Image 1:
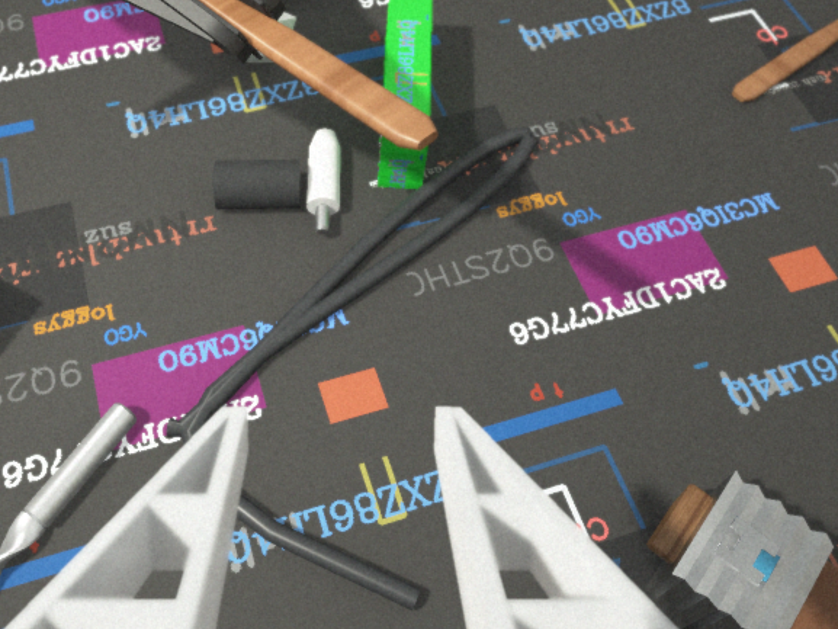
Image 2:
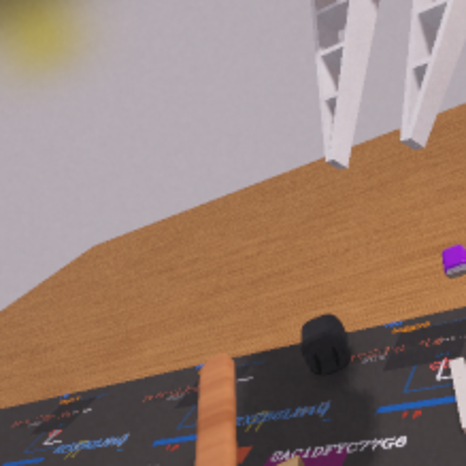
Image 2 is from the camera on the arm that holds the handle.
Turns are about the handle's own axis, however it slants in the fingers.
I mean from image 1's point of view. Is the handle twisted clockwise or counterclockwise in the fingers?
clockwise
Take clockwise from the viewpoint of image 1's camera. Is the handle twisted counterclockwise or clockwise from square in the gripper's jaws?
clockwise
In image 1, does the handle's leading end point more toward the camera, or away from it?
toward
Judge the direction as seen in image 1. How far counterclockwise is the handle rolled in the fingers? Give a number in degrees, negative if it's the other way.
-28
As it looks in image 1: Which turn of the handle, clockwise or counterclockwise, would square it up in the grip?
counterclockwise
